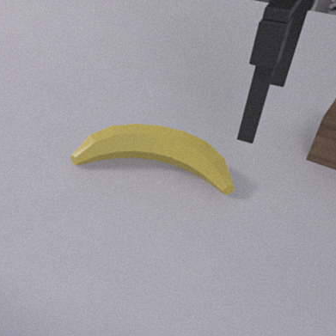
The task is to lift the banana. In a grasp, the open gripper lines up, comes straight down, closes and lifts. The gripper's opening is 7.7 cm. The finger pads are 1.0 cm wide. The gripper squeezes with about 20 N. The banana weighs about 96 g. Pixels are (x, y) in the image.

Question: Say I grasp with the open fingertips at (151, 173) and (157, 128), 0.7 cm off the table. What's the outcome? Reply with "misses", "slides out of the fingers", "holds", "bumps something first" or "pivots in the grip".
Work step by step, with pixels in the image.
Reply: Way in: clear.
The fingers overlap it by 2.4 cm from their tips.
Width at the pads: 3.5 cm
Once gripped, the pads press on it about 5° from head-on.
Weight: about 96 g
Center of mass: (154, 149), 1.0 cm horizontally from the middle of where it's gripped
The pads can hold that.
Answer: holds
